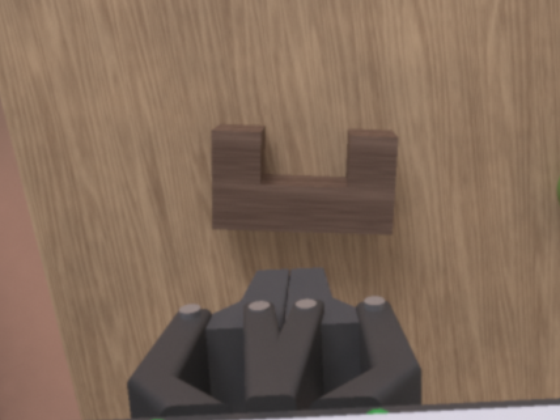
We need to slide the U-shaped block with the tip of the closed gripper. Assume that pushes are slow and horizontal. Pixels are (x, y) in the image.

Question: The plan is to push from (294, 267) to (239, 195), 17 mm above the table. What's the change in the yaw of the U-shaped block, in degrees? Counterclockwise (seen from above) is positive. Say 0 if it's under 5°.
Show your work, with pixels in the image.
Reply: In the image, it goes mostly up.
The center of mass is at (304, 185).
The push's line passes left of the center of mass.
Pushing up, left of the center of mass, turns it clockwise.
Answer: -26
